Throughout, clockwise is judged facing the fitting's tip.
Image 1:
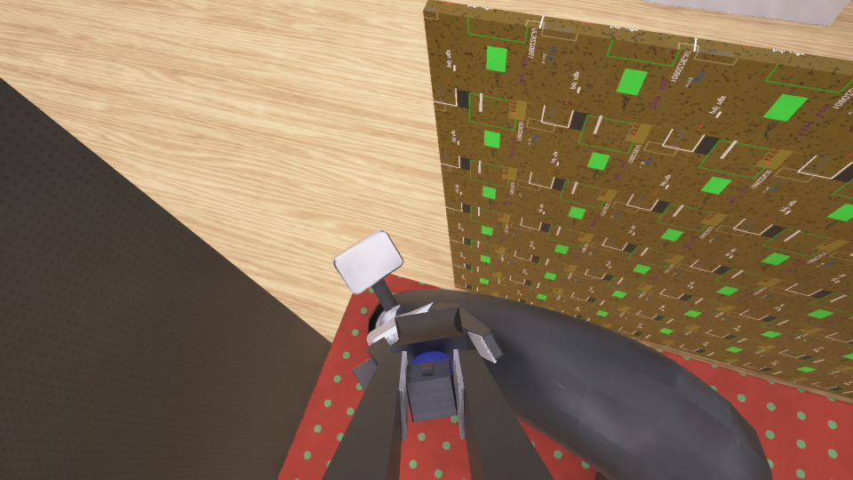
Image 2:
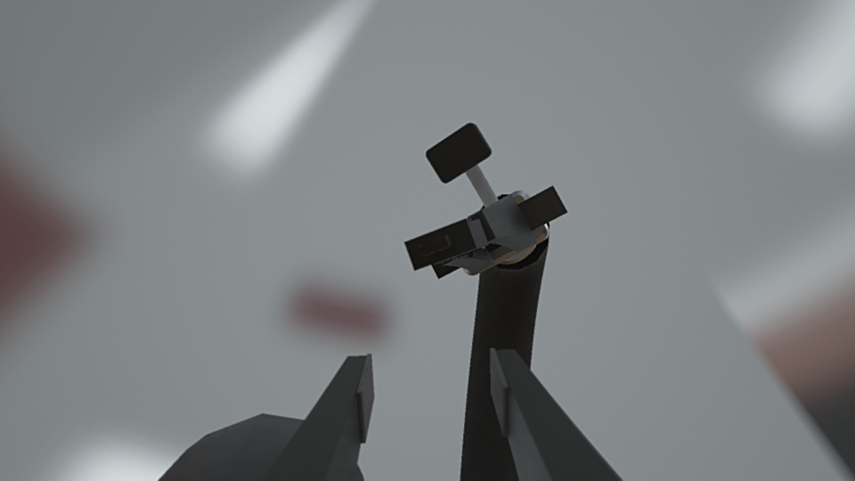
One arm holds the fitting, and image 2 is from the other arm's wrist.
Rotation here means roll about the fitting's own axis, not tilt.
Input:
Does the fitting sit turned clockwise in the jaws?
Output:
Yes
